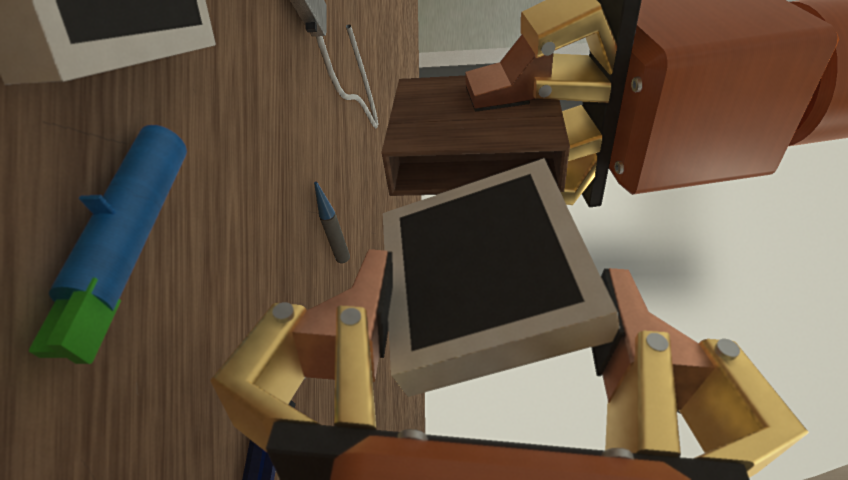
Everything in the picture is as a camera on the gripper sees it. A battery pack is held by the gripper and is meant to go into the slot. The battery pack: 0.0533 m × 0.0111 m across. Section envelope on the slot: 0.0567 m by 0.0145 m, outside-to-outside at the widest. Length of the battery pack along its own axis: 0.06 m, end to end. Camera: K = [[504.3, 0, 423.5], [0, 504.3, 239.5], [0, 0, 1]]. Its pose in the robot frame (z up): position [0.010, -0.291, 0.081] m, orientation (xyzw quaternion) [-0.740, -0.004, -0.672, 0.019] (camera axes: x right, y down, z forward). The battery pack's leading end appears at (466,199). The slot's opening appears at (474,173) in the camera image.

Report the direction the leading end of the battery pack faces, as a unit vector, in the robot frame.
[0.70, 0.70, -0.15]
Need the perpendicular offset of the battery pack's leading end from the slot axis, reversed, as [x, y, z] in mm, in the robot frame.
[-0.7, 0.6, 2.6]
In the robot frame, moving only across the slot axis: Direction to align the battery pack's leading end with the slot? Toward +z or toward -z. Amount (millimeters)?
+z, 2.6 mm
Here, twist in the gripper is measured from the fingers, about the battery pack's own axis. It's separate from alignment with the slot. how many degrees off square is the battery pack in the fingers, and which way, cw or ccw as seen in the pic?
22° ccw
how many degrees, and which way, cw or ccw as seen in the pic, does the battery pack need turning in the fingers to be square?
22° cw
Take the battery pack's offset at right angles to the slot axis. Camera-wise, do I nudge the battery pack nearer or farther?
nearer
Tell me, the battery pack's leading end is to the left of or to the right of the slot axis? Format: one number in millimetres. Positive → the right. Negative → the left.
-2.6
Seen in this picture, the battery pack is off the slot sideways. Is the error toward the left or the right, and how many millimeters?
Toward the left, 2.6 mm
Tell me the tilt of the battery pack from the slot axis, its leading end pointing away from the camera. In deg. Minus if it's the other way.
1
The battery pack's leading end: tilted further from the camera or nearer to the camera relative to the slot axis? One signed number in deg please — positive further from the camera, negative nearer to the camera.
1
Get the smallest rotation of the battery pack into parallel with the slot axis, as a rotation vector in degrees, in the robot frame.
[7, -7, 1]
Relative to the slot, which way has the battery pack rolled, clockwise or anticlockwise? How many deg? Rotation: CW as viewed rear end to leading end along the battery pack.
anticlockwise, 14°
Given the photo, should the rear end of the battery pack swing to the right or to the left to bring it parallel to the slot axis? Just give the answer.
left
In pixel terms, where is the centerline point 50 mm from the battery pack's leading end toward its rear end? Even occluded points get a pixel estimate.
(496,323)
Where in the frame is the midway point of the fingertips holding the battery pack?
(492,283)
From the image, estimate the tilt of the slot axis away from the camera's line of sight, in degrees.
37°
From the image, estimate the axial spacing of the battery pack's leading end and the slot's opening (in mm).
12.4 mm
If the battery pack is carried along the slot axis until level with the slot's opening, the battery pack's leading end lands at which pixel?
(466,175)
